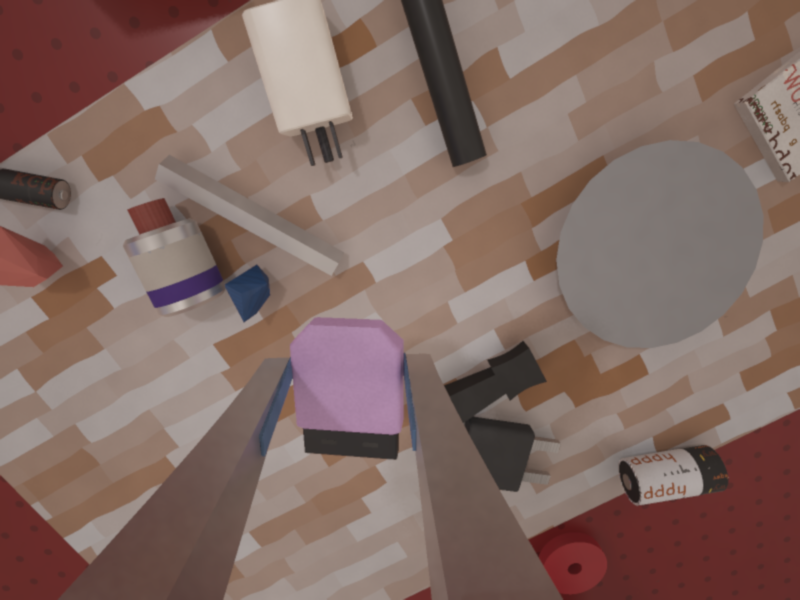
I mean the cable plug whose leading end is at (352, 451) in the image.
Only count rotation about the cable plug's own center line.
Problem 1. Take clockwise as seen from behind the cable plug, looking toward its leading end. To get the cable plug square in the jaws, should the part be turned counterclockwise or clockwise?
Counterclockwise

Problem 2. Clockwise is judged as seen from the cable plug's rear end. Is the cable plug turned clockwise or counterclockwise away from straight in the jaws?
Clockwise

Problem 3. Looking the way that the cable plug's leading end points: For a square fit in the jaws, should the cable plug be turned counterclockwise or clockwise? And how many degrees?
Counterclockwise, 9.6 degrees

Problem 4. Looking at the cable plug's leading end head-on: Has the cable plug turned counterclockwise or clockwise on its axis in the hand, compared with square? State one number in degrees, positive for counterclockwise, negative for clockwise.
+9.6
